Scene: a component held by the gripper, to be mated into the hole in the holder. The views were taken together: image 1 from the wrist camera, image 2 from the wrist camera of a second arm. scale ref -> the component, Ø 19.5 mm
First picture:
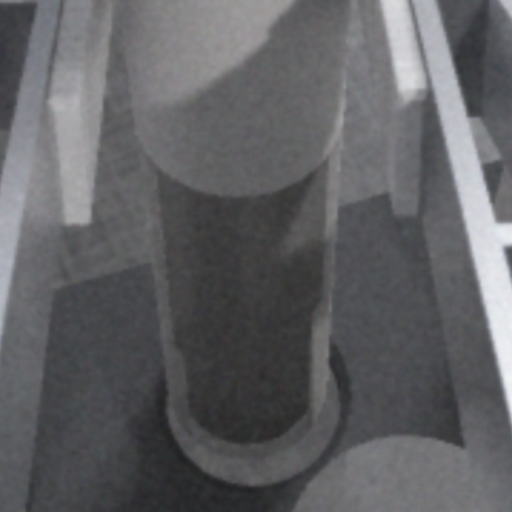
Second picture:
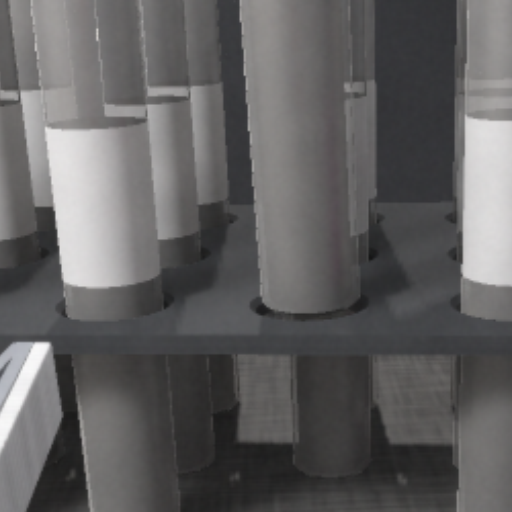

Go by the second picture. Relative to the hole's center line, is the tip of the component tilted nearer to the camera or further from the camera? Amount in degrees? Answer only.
3.1° further
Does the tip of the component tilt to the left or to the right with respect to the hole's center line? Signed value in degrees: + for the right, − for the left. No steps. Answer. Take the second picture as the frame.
+1.2
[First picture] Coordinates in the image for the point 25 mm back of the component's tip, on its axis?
(244, 286)
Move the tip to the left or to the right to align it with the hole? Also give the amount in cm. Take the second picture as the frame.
0.0 cm
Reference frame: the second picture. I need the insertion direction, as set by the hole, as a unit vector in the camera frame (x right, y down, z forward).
[0.03, 0.93, 0.36]
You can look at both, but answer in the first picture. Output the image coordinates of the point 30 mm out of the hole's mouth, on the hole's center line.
(251, 288)
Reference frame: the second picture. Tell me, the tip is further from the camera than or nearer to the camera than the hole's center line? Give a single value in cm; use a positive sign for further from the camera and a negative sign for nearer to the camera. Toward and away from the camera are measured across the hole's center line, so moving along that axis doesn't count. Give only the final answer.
-0.1
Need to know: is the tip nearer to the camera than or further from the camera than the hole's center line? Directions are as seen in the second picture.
nearer
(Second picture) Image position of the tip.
(311, 301)
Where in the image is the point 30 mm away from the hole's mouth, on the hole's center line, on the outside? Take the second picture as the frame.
(304, 150)
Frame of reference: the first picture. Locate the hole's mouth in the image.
(253, 392)
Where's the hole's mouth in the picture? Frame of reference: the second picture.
(309, 303)
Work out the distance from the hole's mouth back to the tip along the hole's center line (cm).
0.1
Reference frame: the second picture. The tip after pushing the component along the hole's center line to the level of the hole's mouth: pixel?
(311, 304)
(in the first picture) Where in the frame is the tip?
(247, 384)
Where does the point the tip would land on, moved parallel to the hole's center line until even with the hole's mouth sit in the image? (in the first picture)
(247, 386)
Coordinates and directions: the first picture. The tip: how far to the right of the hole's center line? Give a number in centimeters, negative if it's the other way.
-0.1
